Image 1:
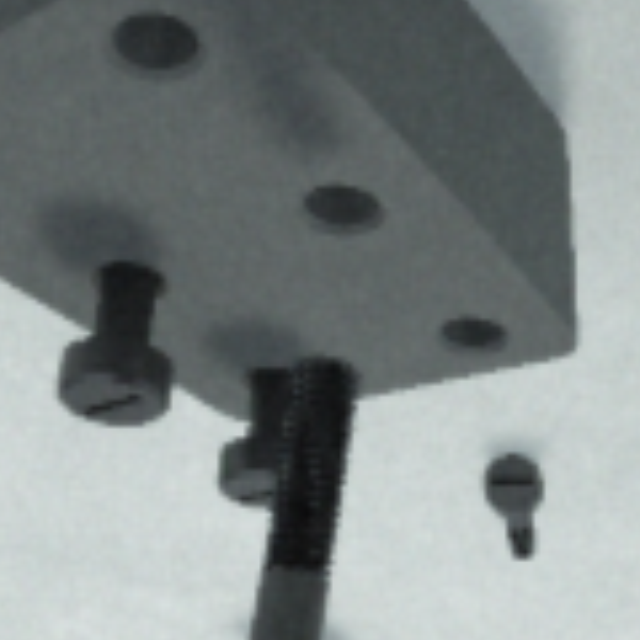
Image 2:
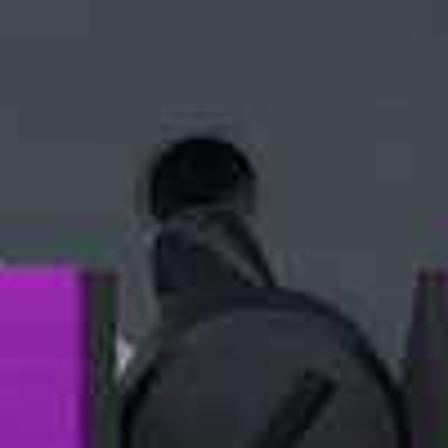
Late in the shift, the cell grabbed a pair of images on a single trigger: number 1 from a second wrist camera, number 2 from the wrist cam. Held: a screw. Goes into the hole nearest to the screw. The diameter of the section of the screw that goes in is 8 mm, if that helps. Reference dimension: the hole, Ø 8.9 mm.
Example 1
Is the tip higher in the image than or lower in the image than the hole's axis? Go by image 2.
Higher
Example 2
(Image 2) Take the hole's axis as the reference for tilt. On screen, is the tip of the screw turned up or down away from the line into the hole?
down
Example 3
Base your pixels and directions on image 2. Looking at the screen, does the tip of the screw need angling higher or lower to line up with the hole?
Higher
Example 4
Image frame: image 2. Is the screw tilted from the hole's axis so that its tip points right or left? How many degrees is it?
3° left
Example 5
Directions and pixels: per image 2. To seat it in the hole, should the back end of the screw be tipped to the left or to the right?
left
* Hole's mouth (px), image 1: (340, 211)
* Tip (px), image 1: (327, 370)
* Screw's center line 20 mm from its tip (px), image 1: (302, 535)
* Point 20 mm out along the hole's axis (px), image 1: (331, 354)
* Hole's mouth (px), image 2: (202, 194)
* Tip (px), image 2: (205, 258)
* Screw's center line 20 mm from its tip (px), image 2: (225, 326)
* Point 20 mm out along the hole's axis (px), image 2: (204, 263)
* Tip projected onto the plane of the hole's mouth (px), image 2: (203, 184)
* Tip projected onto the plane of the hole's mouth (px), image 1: (337, 214)
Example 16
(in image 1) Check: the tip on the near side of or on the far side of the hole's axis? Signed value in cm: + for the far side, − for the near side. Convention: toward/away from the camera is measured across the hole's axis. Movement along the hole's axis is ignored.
0.1
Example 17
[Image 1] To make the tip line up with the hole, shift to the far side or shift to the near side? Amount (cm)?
0.1 cm to the near side
